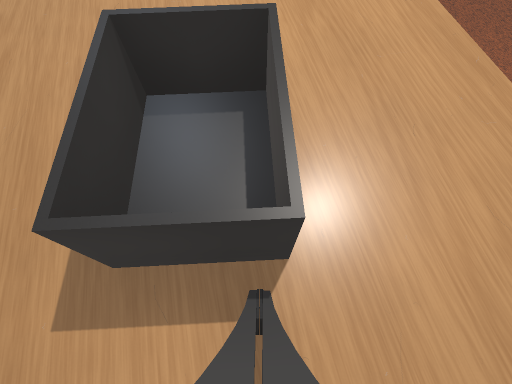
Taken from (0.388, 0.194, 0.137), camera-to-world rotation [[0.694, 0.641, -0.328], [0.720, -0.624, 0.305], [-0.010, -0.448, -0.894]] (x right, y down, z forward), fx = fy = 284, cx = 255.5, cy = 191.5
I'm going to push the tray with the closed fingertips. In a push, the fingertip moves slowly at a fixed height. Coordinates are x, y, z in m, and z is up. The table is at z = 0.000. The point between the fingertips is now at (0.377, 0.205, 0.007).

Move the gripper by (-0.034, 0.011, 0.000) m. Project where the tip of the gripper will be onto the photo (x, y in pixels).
(227, 225)

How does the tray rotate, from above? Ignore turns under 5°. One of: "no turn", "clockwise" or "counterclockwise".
no turn
